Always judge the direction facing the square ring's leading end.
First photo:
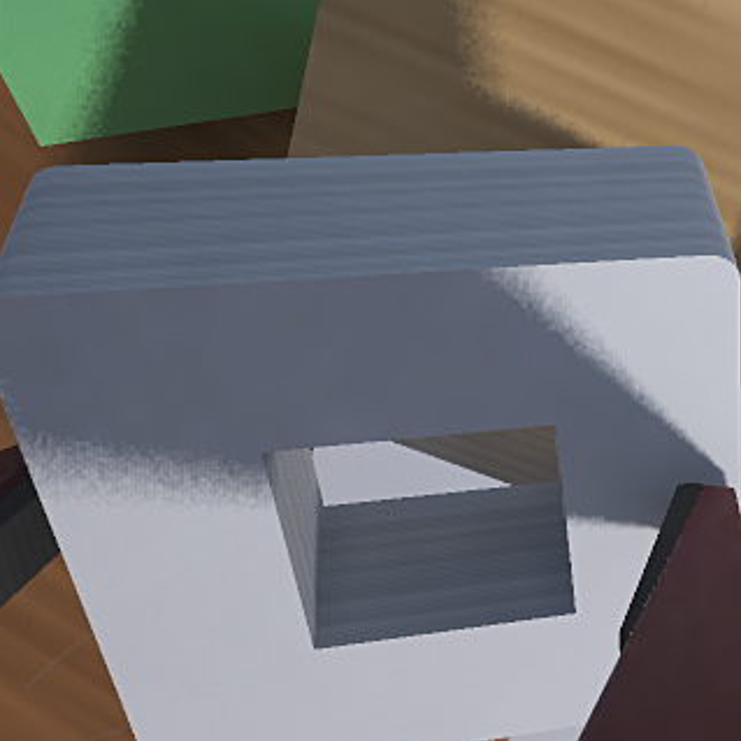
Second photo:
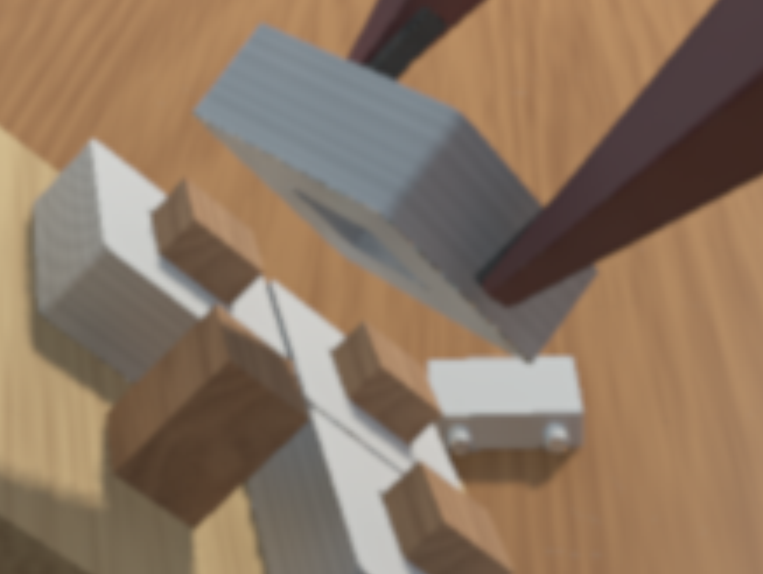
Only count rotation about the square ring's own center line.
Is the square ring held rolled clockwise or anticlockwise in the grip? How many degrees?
anticlockwise, 2°
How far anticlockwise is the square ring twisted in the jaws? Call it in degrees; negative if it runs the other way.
2
